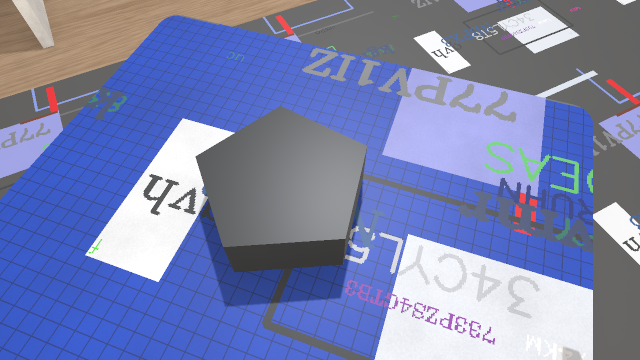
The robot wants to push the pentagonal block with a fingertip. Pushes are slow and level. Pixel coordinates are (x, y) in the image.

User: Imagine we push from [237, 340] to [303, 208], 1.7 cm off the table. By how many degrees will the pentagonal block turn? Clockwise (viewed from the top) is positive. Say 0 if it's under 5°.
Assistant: -15
